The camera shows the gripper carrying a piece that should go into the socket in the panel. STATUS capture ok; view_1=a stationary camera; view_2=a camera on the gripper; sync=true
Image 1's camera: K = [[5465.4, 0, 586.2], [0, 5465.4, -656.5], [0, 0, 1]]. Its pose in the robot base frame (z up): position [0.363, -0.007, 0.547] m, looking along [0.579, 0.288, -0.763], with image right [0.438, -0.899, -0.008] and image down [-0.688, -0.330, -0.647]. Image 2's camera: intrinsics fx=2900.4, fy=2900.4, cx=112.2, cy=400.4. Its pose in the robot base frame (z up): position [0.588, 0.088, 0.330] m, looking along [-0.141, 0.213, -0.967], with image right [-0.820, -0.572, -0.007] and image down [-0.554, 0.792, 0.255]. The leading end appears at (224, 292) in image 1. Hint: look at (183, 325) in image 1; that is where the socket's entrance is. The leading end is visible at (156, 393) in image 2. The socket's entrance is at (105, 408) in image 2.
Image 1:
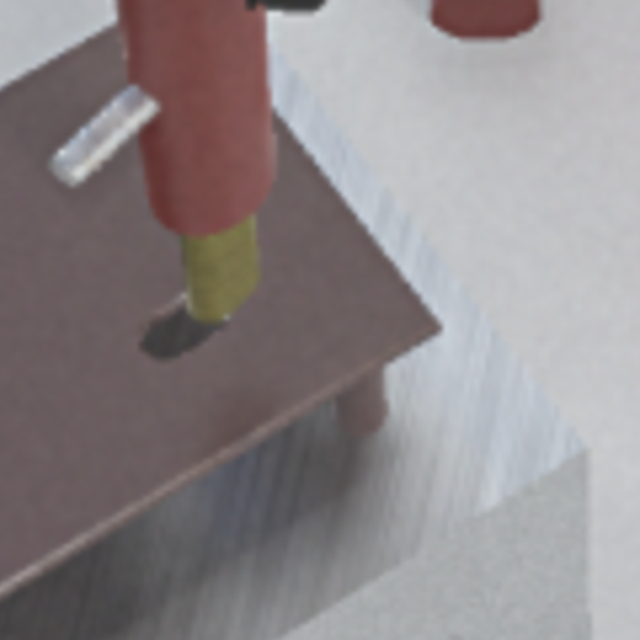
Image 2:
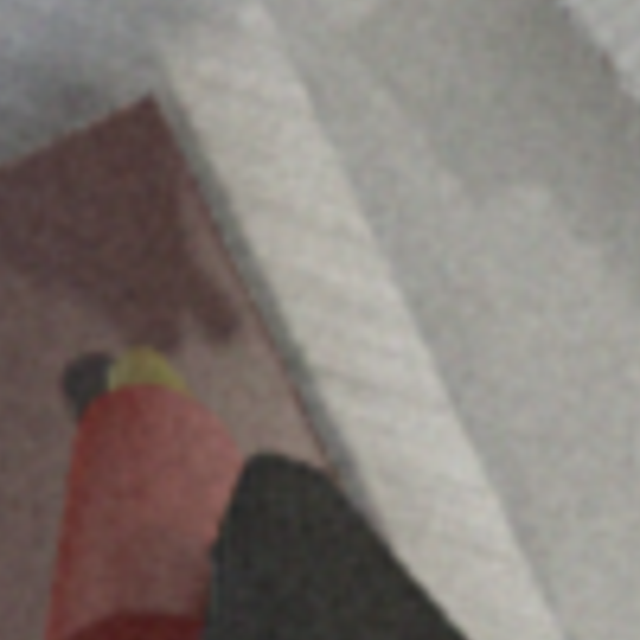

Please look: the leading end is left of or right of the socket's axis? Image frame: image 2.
right

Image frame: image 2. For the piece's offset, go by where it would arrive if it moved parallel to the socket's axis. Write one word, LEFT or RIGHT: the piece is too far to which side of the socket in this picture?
RIGHT

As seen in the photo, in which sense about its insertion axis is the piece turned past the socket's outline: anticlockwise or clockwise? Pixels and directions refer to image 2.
anticlockwise

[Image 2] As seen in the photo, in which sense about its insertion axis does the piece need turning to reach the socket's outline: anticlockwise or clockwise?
clockwise

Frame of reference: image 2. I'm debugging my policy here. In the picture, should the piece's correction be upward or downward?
Downward

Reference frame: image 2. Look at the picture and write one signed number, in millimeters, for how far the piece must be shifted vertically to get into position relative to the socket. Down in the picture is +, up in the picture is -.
+3.7 mm

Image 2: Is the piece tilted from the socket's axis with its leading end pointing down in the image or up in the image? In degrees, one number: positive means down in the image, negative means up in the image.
0
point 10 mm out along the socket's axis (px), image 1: (175, 264)
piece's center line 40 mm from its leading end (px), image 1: (194, 28)
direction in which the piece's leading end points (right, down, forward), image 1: [0.01, 0.65, 0.76]
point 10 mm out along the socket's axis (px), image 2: (103, 447)
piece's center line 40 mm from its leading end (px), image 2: (163, 590)
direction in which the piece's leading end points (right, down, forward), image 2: [0.01, -0.26, 0.97]
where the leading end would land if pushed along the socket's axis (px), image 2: (155, 355)
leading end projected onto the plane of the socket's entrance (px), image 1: (231, 354)
